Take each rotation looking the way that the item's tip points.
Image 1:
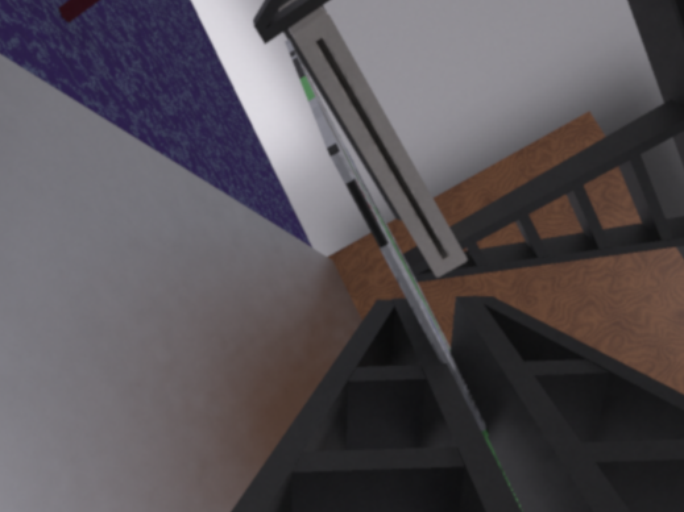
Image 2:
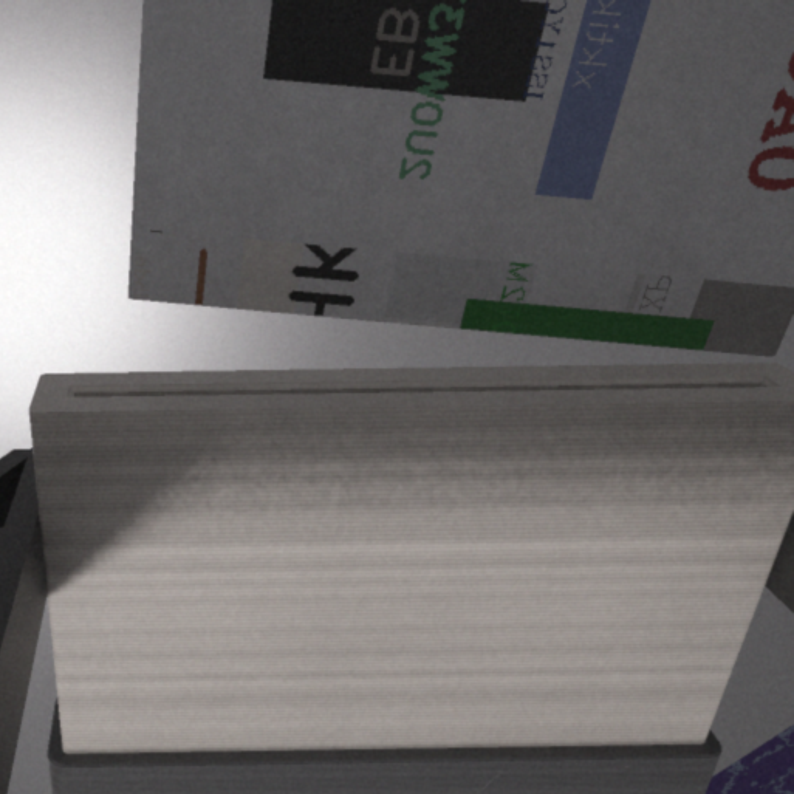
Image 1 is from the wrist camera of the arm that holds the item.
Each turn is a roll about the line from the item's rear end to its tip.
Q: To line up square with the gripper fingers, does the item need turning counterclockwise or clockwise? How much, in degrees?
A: clockwise, 28°
